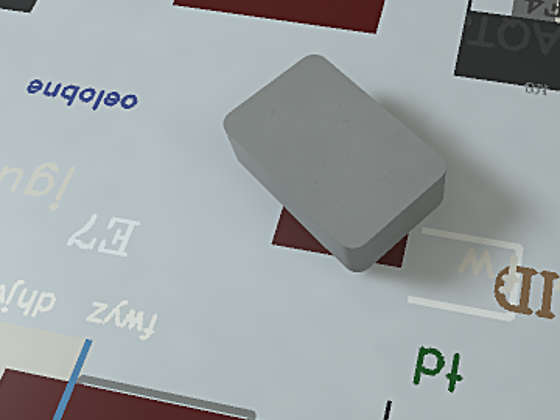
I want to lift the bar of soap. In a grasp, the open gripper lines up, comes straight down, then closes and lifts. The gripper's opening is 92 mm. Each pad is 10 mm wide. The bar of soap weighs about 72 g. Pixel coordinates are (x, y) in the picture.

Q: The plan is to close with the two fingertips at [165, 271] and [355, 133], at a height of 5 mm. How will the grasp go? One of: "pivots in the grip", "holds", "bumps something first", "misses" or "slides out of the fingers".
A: bumps something first
